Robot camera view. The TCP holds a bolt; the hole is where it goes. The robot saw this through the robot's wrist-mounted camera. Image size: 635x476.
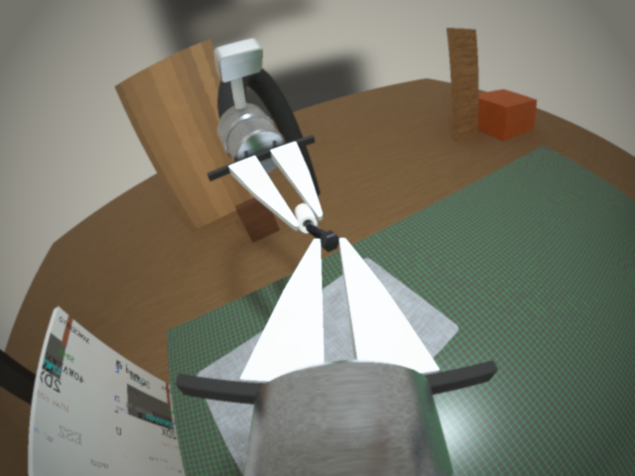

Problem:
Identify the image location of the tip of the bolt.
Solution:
x=309, y=227
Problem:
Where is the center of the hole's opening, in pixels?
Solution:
x=308, y=224
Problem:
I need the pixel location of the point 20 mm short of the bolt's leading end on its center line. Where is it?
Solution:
x=322, y=236
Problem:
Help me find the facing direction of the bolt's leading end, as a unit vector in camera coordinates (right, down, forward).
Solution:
[-0.49, -0.36, 0.79]
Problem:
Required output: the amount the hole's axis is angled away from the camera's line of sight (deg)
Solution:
26
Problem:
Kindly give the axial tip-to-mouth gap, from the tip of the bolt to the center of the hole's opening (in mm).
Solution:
9.9
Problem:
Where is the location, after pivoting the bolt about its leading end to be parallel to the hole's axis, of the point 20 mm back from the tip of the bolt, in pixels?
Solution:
x=314, y=239
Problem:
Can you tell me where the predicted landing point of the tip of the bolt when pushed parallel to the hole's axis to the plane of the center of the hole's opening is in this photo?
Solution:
x=307, y=222
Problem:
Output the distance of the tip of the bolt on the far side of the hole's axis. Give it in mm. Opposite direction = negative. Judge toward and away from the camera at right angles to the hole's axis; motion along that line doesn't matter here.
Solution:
-2.2
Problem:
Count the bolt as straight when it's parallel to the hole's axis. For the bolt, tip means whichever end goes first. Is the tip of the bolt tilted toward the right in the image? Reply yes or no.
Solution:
no
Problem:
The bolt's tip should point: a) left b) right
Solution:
b
